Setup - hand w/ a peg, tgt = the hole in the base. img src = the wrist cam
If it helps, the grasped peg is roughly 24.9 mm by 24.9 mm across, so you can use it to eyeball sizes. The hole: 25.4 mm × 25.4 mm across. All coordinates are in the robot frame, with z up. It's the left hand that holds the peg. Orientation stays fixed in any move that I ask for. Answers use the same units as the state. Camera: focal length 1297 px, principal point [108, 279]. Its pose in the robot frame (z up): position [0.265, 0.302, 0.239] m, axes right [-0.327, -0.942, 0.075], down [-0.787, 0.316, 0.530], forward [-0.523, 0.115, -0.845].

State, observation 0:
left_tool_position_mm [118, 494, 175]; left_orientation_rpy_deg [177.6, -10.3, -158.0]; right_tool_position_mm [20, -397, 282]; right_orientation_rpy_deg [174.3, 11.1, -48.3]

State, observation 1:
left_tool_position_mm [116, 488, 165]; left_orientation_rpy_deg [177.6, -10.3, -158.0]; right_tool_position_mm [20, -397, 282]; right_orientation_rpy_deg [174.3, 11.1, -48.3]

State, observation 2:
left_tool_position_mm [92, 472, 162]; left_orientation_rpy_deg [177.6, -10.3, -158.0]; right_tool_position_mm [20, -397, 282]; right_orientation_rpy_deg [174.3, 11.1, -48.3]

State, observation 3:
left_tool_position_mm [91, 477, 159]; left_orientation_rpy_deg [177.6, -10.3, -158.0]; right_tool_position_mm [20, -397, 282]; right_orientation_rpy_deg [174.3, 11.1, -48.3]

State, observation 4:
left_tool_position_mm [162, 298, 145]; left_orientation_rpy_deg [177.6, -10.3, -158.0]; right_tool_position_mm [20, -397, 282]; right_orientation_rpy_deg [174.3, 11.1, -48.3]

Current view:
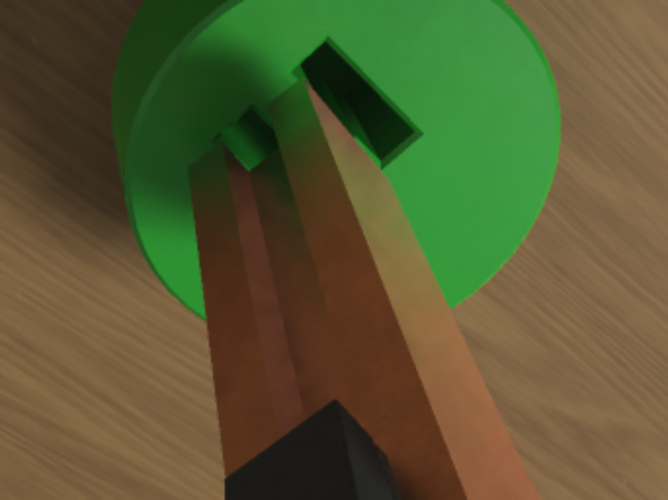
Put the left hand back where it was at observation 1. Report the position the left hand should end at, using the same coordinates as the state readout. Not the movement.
[116, 488, 165]
